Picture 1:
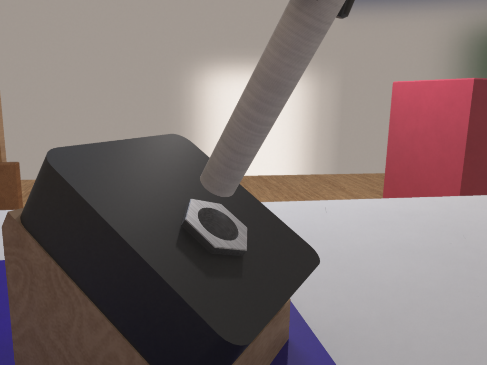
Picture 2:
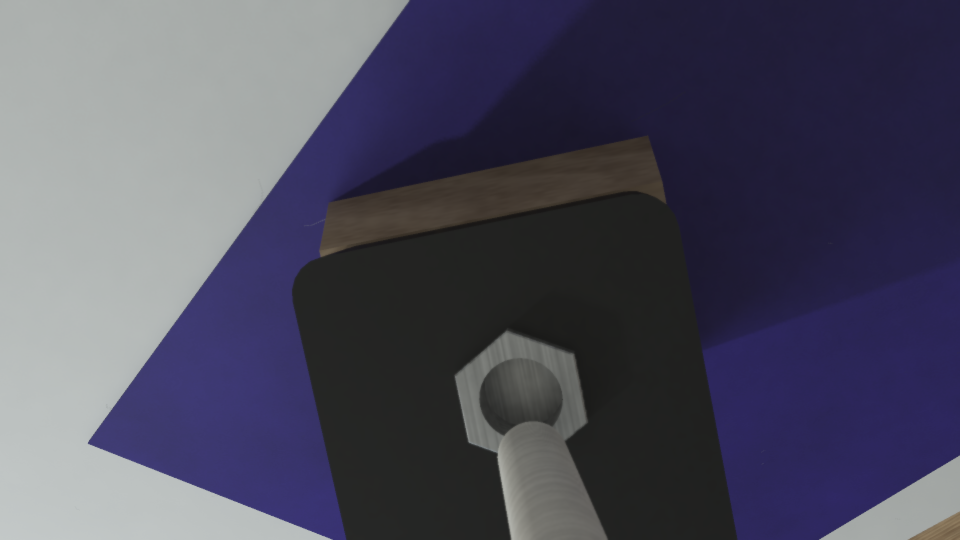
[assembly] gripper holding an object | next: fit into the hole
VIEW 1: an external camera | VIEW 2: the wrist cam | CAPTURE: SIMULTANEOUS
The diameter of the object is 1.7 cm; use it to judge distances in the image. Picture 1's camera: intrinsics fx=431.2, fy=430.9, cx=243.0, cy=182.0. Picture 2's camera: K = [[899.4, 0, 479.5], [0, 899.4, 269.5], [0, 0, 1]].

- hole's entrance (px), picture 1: (218, 223)
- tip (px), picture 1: (217, 183)
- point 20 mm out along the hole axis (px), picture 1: (240, 191)
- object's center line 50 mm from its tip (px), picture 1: (268, 90)
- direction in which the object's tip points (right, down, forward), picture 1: [-0.43, 0.73, 0.53]
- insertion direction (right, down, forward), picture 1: [-0.52, 0.75, 0.41]
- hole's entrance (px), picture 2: (520, 399)
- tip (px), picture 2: (532, 455)
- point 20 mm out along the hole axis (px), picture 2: (514, 420)
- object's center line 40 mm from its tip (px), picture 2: (551, 517)
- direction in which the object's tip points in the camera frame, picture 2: [-0.03, -0.10, 0.99]
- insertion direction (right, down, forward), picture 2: [0.12, -0.11, 0.99]
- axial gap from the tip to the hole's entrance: 16.3 mm
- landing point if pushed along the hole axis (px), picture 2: (536, 436)
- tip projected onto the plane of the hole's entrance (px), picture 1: (200, 210)
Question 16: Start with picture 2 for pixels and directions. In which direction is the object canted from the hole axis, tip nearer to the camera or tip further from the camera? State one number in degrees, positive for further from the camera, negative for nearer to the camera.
2
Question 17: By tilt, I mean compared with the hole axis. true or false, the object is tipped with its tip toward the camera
false
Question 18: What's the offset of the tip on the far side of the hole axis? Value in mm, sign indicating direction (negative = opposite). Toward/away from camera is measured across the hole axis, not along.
8.6
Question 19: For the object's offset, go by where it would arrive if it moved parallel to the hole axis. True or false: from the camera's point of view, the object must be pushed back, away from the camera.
False
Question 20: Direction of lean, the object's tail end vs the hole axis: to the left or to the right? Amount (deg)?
right, 8°
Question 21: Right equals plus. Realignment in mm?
-6.0 mm
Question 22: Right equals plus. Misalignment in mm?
6.0 mm
